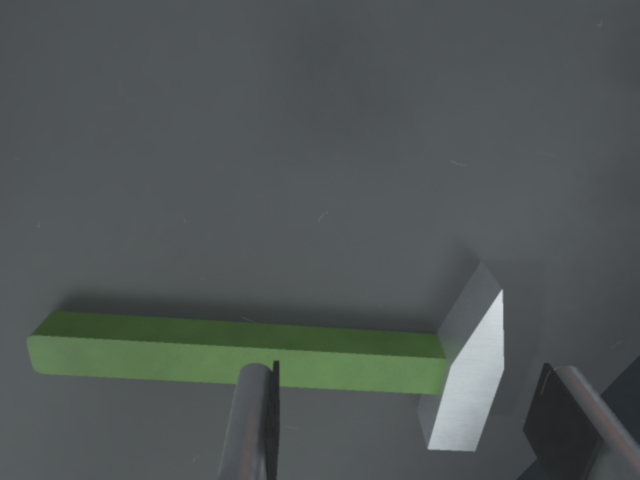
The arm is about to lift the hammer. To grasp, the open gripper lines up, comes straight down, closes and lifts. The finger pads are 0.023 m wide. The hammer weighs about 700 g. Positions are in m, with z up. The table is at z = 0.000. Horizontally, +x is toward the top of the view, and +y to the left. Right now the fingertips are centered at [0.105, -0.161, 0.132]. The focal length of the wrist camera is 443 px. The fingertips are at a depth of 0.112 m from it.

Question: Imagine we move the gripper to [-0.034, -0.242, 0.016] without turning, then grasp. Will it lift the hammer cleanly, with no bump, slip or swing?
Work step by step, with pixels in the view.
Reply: Open fingertips: [429, 419] and [529, 420]
Their height above the table: 0.016 m
Way in: a finger hits the hammer at [436, 423].
Answer: No.

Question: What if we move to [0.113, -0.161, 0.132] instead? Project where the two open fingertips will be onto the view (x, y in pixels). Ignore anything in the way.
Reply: [278, 370] and [539, 372]

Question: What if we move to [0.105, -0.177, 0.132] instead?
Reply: [342, 394] and [592, 396]

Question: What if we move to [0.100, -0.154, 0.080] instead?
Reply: [267, 296] and [444, 299]
